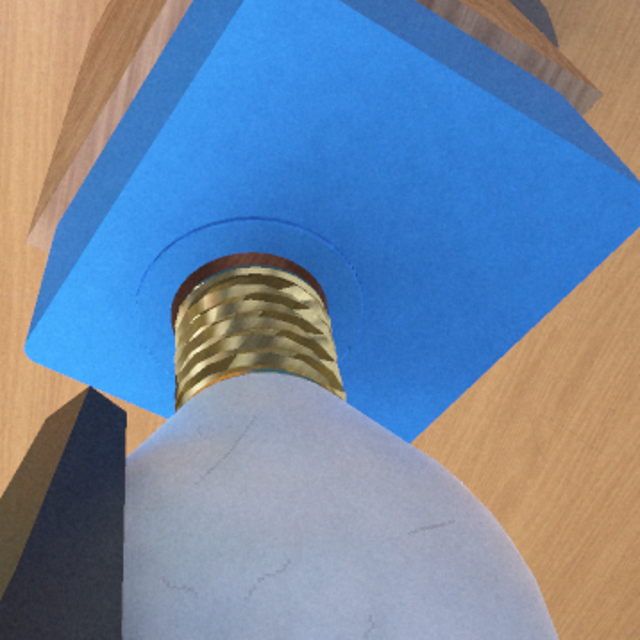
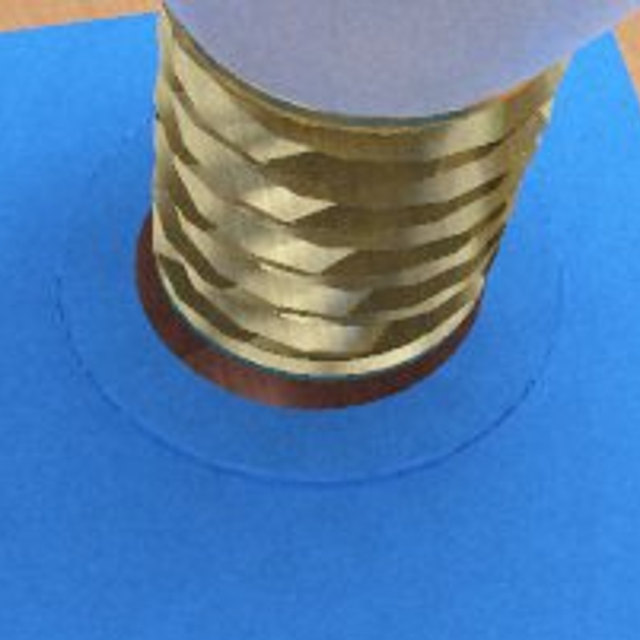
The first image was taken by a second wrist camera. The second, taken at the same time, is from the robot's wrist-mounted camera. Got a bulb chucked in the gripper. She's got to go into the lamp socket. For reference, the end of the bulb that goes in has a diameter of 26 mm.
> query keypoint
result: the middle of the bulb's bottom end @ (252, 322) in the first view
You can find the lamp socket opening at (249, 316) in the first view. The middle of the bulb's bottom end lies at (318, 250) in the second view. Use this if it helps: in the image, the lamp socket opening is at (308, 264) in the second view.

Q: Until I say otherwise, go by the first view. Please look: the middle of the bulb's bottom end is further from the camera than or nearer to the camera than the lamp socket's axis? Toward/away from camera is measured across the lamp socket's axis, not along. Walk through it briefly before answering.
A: The first view: leading end at (252, 322), lamp socket at (249, 316)
The second view: leading end at (318, 250), lamp socket at (308, 264)
Let g be the gap along the axis, d the offset away from the first view's camera, and s the offset to the right in the first view
s ≈ 0.4 mm
In the first view it looks 1.0 mm out along the axis: 0.64 g + 0.77 d = 1.0
In the second view it looks 0.5 mm across the axis (right is positive): -0.83 d - 0.55 s = 0.5
Solving: g = 2.6 mm, d = -0.9 mm
Answer: Nearer
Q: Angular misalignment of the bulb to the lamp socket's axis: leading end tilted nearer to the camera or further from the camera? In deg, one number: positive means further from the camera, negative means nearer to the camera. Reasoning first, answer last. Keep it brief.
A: If it were straight, the bulb would be seen about 40° from end-on
It's seen about 40° from end-on
Its back end leans 40 - 40 = 0°
Answer: 0
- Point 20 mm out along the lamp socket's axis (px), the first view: (256, 401)
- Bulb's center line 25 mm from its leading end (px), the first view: (261, 435)
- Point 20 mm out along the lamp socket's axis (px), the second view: (348, 55)
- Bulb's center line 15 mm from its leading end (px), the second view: (349, 94)
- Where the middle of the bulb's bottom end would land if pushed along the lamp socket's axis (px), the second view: (313, 274)
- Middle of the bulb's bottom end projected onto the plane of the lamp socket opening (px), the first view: (251, 312)
